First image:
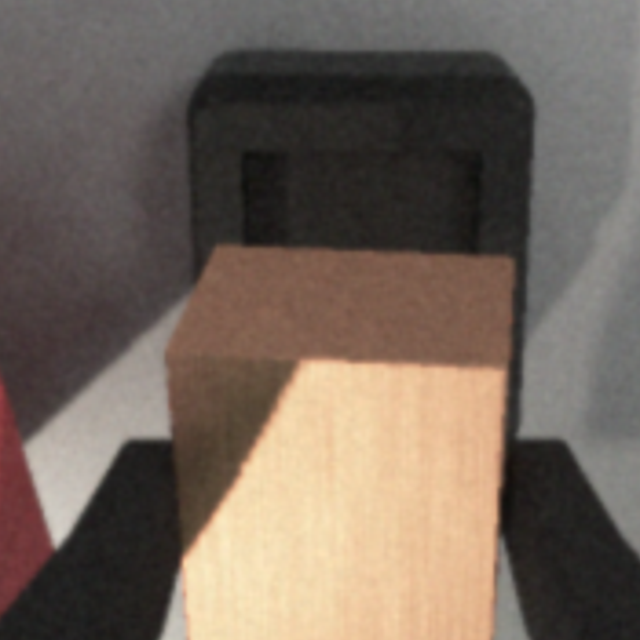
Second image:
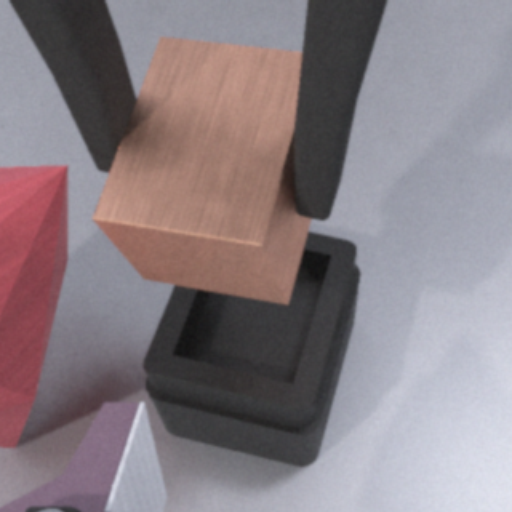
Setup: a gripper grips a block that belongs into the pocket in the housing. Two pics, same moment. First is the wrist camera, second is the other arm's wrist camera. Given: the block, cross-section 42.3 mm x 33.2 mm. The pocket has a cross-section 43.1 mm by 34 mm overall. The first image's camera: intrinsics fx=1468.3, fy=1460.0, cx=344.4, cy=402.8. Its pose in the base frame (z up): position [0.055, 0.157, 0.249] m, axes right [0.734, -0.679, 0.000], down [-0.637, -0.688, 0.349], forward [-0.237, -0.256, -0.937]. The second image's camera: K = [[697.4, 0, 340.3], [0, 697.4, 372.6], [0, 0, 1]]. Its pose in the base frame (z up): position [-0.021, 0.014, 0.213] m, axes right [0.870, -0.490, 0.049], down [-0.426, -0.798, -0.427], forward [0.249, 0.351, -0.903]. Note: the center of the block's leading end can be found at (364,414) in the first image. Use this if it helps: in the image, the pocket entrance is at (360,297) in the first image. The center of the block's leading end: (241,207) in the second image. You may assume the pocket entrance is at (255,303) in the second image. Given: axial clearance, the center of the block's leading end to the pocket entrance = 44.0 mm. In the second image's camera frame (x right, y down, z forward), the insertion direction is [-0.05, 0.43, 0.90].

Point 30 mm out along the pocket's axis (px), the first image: (363,363)
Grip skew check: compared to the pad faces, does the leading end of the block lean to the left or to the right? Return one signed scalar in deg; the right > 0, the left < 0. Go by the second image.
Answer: 7
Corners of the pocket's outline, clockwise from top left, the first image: (241,150), (482,151), (472,434), (247,433)
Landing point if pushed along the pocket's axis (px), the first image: (361,308)
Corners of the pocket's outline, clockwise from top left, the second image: (220,229), (331,255), (293,384), (172,354)
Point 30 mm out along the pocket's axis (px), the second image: (247,239)
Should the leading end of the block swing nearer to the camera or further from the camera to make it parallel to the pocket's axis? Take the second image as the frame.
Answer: Nearer
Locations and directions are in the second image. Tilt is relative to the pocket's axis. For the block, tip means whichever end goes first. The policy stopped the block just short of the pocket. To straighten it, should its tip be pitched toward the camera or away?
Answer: Its tip should be pitched toward the camera.
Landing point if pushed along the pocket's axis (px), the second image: (253,307)
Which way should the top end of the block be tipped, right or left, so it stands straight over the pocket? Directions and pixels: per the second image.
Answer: It should be tipped right.
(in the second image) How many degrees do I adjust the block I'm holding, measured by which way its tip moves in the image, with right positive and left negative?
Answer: -10°
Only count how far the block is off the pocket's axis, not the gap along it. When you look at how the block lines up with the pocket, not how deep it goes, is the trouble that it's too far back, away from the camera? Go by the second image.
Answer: No
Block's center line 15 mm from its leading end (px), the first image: (349,482)
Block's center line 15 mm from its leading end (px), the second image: (223,168)
